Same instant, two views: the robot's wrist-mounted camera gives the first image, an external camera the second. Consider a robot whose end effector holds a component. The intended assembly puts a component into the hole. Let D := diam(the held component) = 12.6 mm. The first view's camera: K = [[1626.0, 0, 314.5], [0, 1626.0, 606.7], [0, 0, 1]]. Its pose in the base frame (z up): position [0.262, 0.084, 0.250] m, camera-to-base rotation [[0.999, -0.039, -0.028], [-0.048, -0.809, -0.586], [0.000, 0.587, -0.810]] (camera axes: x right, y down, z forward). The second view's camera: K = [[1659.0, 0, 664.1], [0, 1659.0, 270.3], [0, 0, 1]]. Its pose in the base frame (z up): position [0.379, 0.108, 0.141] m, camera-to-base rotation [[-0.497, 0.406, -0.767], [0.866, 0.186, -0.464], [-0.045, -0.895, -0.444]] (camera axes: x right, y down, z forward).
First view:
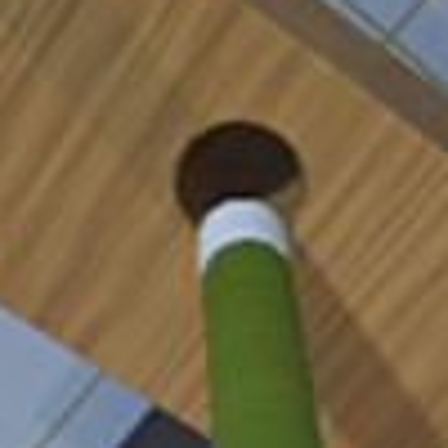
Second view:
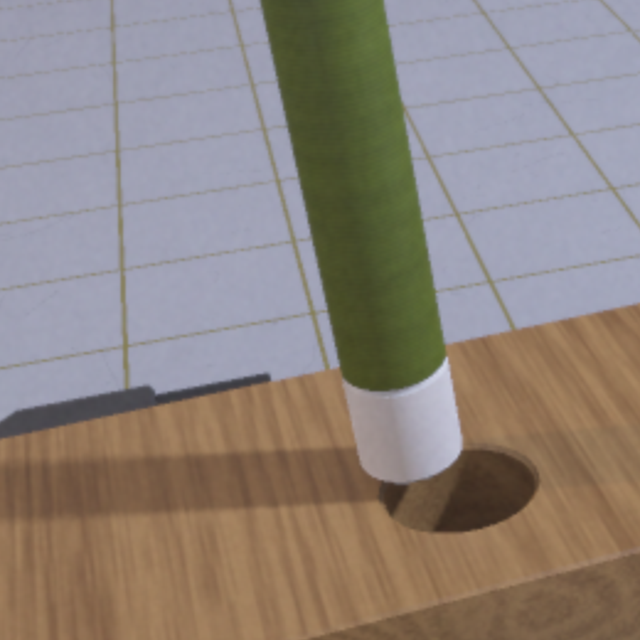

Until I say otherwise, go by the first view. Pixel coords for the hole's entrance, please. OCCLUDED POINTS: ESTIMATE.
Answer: (240, 187)
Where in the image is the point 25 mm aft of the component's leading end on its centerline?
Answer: (251, 315)
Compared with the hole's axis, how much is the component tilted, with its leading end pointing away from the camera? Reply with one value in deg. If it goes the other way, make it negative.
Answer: 1.2
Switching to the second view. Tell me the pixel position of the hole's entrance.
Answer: (459, 486)
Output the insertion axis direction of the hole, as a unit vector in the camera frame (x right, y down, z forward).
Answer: [0.05, 0.89, 0.44]
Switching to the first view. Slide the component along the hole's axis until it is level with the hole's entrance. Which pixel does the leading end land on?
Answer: (243, 234)
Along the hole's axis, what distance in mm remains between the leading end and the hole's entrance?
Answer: 2.2 mm
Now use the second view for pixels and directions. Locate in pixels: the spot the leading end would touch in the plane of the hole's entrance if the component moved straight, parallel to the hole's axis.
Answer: (414, 471)
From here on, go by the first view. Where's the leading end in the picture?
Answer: (242, 240)
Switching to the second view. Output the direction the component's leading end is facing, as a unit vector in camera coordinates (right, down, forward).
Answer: [0.08, 0.86, 0.51]
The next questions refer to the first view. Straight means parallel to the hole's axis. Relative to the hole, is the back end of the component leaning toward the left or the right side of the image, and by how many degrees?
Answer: Toward the right side, 4.7 degrees
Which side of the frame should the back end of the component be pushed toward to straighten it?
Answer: Left
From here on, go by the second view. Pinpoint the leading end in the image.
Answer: (412, 456)
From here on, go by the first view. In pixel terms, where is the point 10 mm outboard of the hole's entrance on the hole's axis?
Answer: (237, 215)
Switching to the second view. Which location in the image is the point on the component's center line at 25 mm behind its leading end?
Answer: (378, 283)
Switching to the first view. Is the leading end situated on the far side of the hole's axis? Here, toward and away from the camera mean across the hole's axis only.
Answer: Yes
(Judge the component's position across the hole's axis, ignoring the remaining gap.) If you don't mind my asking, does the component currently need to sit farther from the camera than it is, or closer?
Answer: closer
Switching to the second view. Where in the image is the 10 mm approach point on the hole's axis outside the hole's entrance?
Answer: (450, 415)
